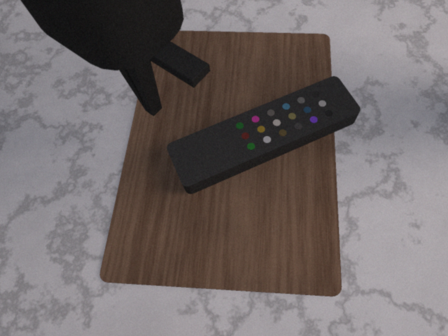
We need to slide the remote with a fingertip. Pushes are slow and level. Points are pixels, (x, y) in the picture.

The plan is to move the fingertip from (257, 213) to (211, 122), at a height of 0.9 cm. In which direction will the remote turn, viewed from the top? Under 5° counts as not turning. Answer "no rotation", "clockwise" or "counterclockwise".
clockwise
